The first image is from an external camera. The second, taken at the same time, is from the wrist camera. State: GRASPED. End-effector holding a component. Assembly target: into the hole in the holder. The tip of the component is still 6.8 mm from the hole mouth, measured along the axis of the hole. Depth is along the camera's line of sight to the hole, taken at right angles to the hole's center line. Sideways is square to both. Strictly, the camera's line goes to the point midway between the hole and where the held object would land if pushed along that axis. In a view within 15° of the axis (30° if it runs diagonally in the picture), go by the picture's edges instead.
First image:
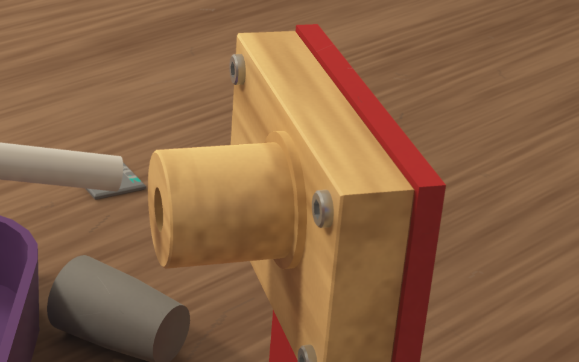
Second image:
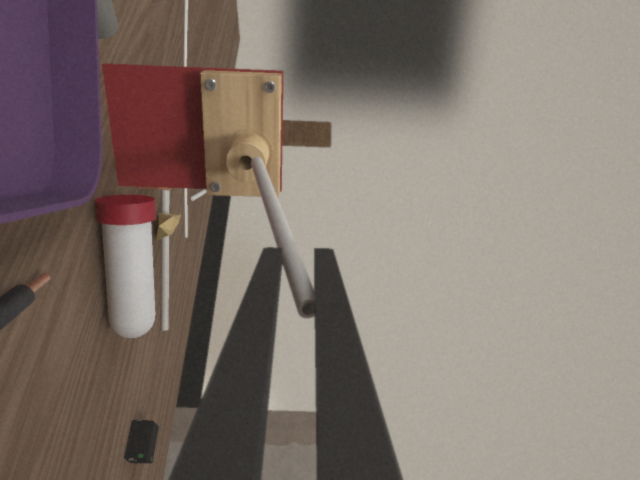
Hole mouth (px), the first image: (158,209)
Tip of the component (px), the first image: (118,173)
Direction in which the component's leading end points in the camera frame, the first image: [0.92, 0.10, 0.37]
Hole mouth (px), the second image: (245,162)
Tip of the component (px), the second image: (257,162)
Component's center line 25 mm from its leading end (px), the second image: (262,178)
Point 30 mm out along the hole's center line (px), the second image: (238,181)
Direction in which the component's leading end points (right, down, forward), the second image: [-0.20, -0.43, 0.88]
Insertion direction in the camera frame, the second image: [0.00, -0.43, 0.90]
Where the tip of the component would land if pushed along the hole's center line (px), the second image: (258,158)
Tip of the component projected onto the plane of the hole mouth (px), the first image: (157,171)

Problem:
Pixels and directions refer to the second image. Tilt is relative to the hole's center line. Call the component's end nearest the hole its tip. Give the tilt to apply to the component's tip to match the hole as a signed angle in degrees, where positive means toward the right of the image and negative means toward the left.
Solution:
+11°

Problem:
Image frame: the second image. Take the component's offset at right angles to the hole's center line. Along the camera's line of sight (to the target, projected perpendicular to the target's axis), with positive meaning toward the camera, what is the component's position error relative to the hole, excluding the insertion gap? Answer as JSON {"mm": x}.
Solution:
{"mm": 4.4}

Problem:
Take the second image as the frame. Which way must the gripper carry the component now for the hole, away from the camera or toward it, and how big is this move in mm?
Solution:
Away from the camera, 4.4 mm.

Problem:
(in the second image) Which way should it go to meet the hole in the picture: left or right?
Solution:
Left

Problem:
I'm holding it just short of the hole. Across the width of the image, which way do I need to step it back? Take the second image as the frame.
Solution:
To the left.
